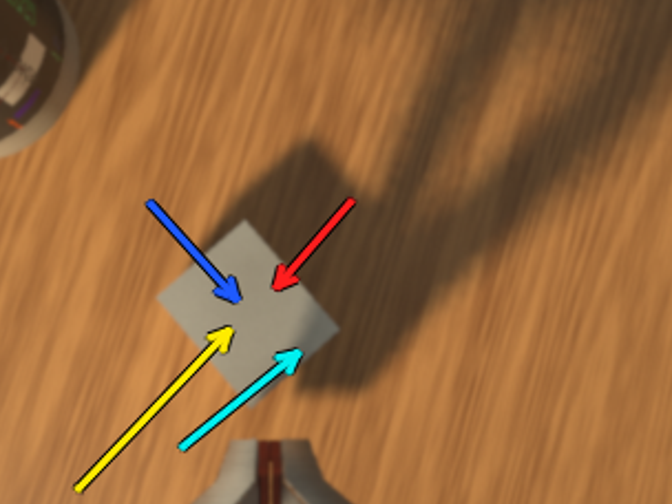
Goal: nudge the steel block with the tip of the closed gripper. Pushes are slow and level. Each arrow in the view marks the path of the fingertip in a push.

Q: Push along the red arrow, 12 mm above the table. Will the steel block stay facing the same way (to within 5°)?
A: Yes.
